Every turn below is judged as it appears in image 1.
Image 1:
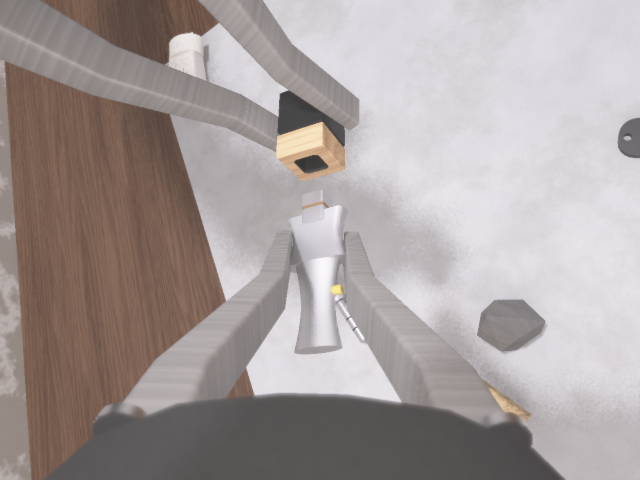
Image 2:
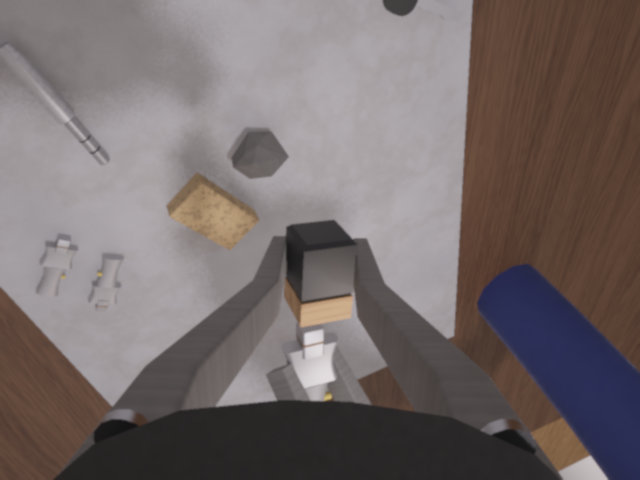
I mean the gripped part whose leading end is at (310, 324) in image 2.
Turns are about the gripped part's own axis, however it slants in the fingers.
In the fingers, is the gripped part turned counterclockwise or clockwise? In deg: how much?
28 degrees counterclockwise

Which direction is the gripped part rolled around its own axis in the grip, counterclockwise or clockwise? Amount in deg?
28 degrees counterclockwise

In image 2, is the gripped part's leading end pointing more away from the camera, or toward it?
toward
